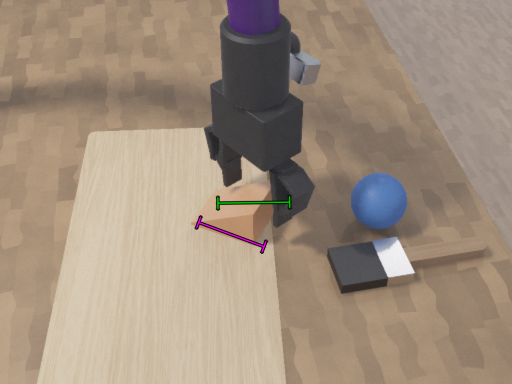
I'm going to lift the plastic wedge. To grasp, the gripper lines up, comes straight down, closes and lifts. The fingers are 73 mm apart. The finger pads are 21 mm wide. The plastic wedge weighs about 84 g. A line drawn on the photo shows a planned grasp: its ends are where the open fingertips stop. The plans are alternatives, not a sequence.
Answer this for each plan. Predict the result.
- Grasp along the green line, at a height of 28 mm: It slips out of the fingers as they lift.
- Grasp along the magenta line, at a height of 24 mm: The fingers miss it, and close on air.
